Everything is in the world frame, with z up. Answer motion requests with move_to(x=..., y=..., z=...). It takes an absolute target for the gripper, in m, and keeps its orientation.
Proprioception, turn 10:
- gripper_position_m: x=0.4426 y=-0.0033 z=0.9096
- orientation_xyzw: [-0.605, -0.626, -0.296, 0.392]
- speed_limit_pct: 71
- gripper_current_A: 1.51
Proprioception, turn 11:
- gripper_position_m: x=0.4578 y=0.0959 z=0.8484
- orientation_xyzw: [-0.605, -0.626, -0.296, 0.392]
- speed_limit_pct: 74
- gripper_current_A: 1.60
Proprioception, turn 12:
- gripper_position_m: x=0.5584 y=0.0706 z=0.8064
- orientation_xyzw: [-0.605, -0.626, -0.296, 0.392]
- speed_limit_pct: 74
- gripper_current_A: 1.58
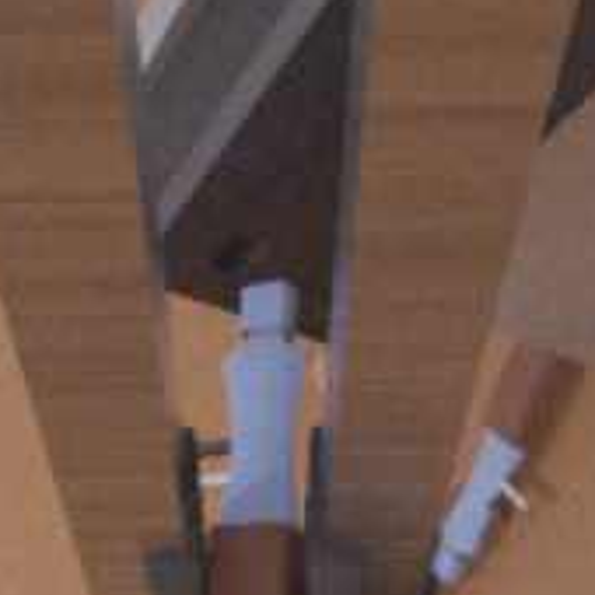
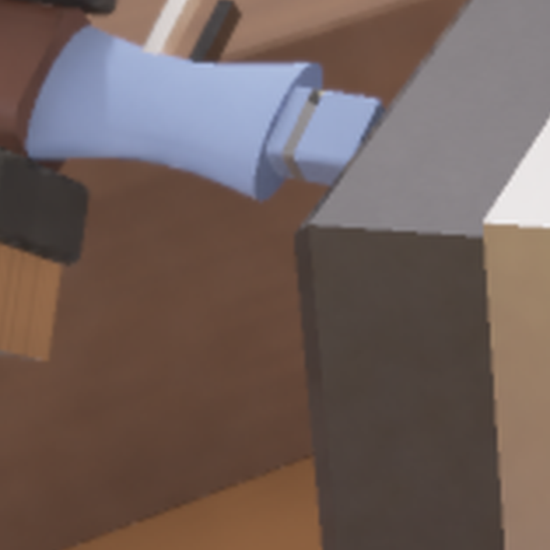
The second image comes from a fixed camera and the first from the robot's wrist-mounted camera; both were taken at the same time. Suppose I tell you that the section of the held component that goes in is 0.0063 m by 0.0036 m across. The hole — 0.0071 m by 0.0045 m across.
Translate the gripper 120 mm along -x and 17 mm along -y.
move_to(x=0.4384, y=0.0536, z=0.8064)

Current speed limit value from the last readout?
74%

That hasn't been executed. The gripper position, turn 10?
x=0.4426 y=-0.0033 z=0.9096
